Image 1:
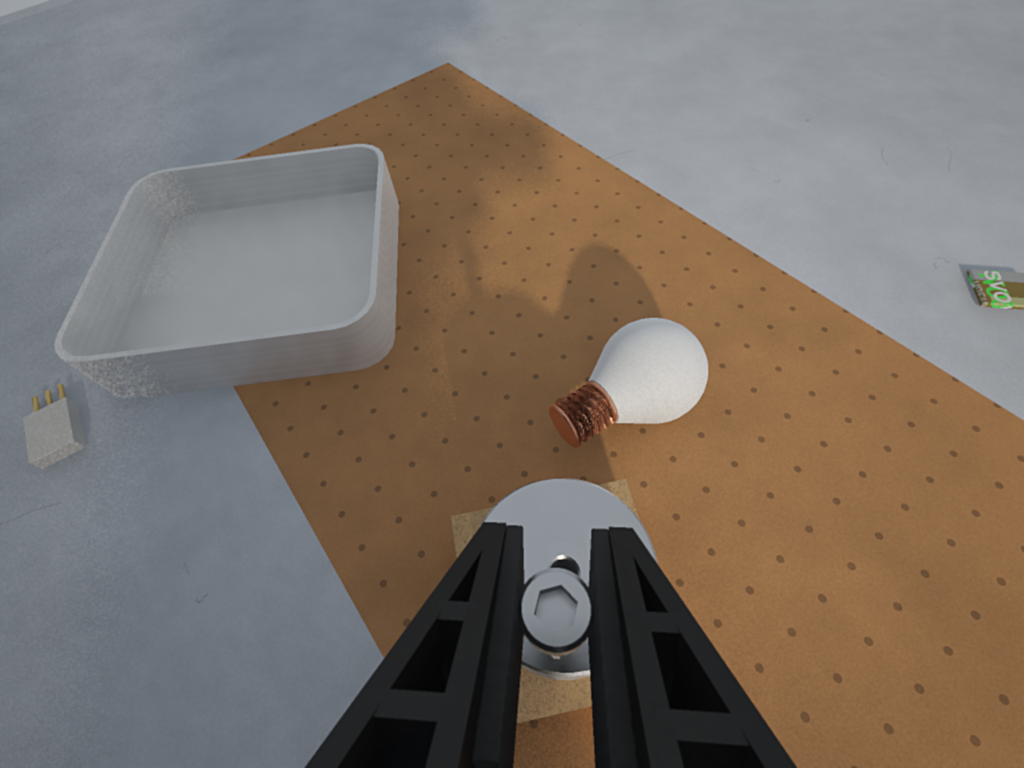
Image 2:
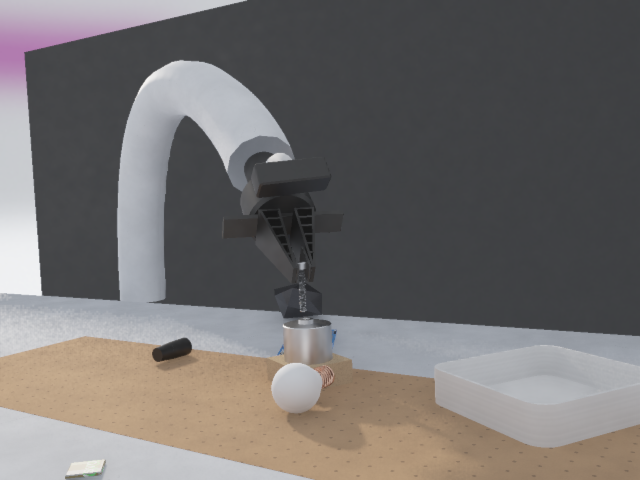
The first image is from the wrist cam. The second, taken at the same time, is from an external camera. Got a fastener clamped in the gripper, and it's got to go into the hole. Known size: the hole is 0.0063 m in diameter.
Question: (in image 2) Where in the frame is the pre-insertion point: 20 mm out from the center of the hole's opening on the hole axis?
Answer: [304, 296]
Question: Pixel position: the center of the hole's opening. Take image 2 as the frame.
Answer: [305, 319]
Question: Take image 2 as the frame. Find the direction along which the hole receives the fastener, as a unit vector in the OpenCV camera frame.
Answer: [0.04, 1.00, 0.07]
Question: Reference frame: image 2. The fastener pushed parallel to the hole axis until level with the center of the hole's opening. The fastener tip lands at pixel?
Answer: [303, 316]
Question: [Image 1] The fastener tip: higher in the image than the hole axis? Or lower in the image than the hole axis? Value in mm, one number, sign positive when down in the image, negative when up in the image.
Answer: 13.5
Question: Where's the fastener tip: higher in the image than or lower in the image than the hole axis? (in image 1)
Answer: Lower
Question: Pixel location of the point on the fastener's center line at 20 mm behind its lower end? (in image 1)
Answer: [555, 630]
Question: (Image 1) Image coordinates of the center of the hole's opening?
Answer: [563, 572]
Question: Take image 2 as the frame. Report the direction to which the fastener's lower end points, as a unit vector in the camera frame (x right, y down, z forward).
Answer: [0.04, 1.00, 0.07]
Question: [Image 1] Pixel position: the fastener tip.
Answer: [555, 641]
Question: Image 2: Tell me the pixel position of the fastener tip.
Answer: [303, 310]
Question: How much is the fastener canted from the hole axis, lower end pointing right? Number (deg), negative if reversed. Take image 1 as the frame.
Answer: 0.0
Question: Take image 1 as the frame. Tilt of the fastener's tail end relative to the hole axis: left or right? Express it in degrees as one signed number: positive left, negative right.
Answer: 0.0
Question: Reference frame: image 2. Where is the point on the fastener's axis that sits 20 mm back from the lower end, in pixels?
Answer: [302, 288]
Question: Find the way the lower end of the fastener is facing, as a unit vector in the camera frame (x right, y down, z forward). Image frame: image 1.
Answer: [0.07, 0.53, 0.84]
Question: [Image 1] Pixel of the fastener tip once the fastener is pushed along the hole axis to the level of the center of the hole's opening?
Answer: [555, 643]
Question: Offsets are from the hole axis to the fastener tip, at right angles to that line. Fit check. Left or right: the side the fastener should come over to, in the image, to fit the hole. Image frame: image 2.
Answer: Right
